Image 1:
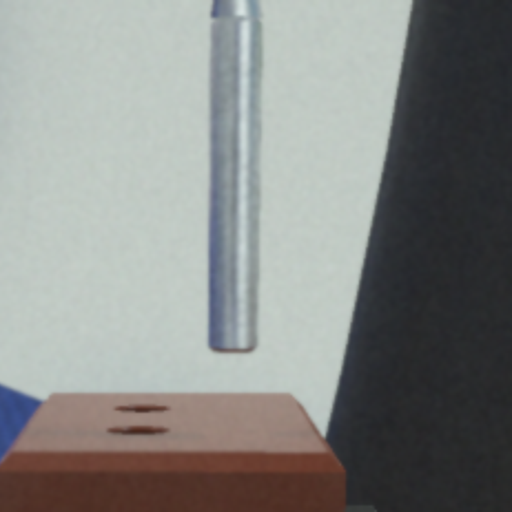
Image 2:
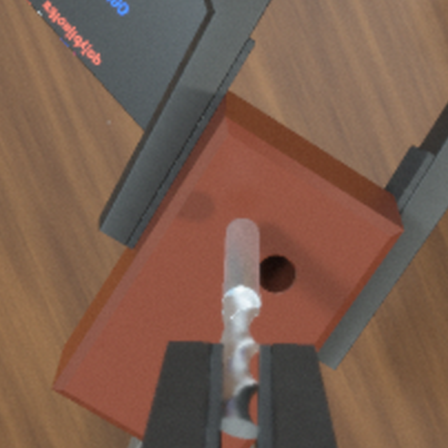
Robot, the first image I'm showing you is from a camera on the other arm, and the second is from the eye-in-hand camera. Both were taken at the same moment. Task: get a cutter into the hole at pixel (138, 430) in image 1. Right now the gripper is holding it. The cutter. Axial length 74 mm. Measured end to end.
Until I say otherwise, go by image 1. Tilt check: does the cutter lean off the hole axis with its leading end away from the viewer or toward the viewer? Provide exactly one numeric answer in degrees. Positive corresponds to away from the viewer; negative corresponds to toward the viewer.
0
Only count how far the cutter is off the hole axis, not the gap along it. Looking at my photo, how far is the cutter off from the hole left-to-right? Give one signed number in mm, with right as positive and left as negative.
+10 mm
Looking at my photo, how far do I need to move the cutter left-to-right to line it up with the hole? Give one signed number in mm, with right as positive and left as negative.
-10 mm
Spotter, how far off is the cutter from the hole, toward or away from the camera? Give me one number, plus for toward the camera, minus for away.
+6 mm
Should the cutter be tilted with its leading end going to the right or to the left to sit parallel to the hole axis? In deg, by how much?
0°
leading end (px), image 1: (232, 351)
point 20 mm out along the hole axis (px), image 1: (138, 246)
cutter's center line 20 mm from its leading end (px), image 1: (234, 156)
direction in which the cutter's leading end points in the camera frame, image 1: [0.00, 0.97, 0.24]
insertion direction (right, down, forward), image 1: [0.00, 0.97, 0.24]
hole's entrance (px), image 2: (275, 274)
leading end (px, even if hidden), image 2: (242, 233)
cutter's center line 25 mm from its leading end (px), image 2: (241, 285)
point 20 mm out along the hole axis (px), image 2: (277, 317)
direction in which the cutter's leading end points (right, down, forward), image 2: [0.02, -0.41, 0.91]
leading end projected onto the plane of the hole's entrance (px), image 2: (242, 216)
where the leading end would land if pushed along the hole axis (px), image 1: (231, 437)
